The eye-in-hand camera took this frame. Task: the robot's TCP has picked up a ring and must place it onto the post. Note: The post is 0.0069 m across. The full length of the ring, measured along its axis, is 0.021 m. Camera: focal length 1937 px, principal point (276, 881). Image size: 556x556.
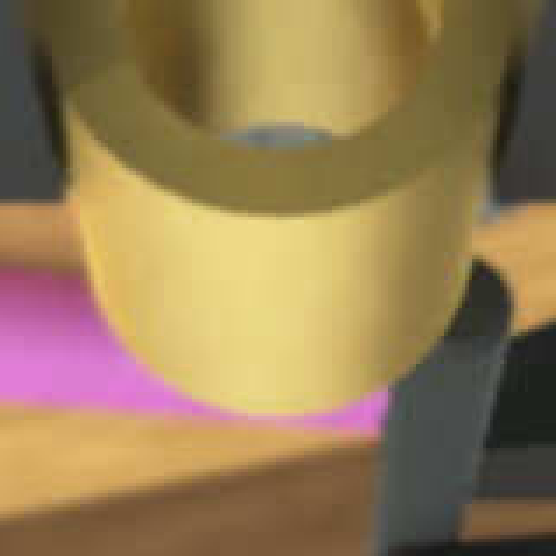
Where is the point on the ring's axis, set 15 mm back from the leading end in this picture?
(279, 80)
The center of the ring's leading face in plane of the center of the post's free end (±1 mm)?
No
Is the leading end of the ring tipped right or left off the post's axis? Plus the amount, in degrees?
0.0 degrees
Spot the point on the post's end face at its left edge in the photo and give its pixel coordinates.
(412, 296)
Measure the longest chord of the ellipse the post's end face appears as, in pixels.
92
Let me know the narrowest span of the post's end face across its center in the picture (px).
84
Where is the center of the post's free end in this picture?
(458, 299)
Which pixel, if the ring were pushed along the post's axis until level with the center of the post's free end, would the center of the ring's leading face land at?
(279, 289)
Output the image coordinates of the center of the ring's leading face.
(279, 240)
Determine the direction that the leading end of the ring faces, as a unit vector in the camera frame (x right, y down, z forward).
[0.00, 0.20, 0.98]
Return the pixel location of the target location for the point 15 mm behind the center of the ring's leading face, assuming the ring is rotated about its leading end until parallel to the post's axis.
(279, 80)
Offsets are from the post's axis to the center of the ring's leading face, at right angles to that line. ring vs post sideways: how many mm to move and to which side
11 mm, right
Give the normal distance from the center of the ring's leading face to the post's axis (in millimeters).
11
